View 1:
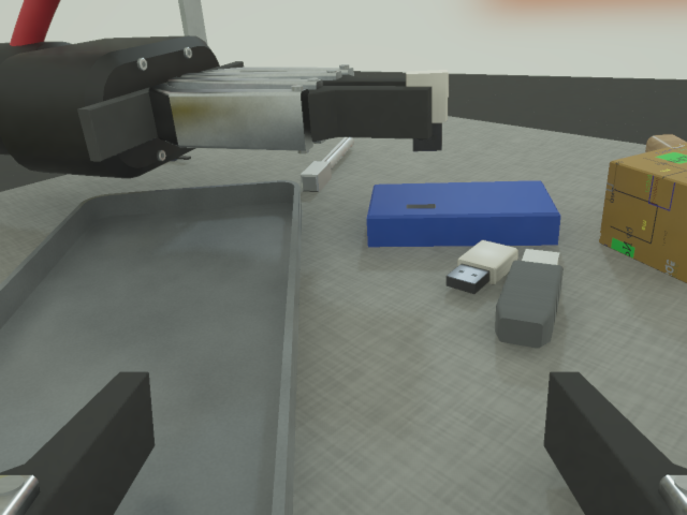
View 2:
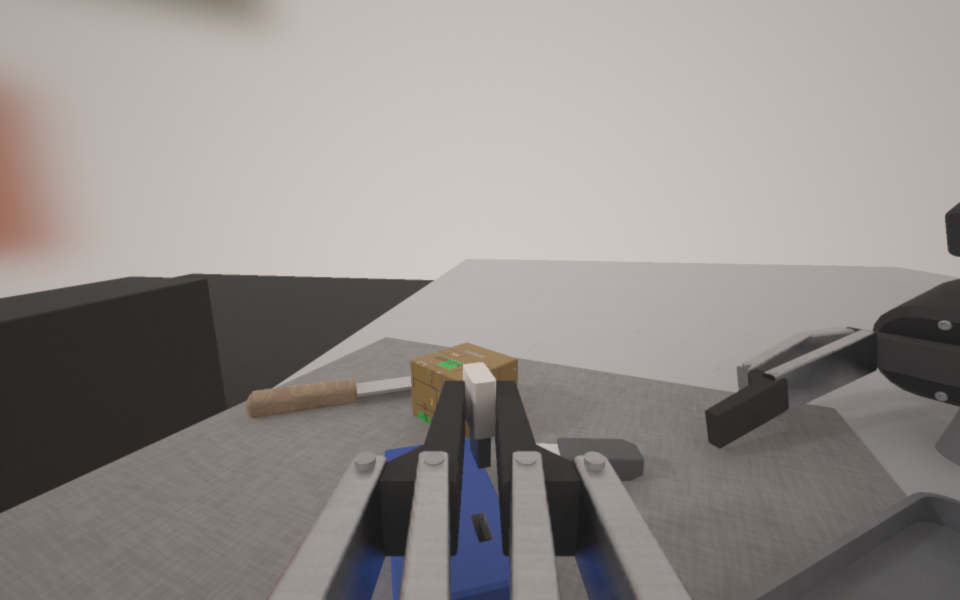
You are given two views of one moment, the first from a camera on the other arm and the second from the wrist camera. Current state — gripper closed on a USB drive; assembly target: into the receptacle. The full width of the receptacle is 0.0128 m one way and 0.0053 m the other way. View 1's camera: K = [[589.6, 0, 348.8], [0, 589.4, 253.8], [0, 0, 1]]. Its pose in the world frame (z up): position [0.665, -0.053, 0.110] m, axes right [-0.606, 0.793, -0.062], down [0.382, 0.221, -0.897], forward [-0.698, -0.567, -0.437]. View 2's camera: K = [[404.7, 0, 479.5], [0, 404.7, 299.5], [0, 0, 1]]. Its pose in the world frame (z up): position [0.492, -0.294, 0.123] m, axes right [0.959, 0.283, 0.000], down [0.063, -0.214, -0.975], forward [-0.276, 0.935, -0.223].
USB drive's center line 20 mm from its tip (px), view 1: (427, 101)
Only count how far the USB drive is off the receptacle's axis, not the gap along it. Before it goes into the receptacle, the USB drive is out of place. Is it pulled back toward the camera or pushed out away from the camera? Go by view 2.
Pushed out
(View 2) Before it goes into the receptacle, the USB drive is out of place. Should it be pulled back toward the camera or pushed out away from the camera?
Pulled back
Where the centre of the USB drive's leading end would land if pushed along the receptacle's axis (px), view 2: (480, 520)
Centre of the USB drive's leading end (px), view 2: (480, 457)
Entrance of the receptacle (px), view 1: (420, 206)
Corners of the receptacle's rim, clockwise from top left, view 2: (470, 515), (484, 512), (494, 539), (478, 542)
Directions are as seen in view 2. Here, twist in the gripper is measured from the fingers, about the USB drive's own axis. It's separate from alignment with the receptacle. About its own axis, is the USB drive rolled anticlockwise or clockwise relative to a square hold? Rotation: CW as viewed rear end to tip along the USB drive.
Anticlockwise
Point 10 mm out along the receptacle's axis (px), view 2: (481, 502)
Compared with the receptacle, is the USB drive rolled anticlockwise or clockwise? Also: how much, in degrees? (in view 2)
Clockwise, 0.1°
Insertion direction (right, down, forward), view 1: [0.06, 0.90, 0.44]
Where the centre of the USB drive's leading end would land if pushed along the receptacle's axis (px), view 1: (427, 206)
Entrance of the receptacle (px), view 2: (481, 526)
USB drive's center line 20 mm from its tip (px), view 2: (479, 404)
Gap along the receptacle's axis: 25.3 mm
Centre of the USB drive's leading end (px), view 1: (427, 150)
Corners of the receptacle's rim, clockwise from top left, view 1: (406, 204), (435, 203), (435, 208), (406, 208)
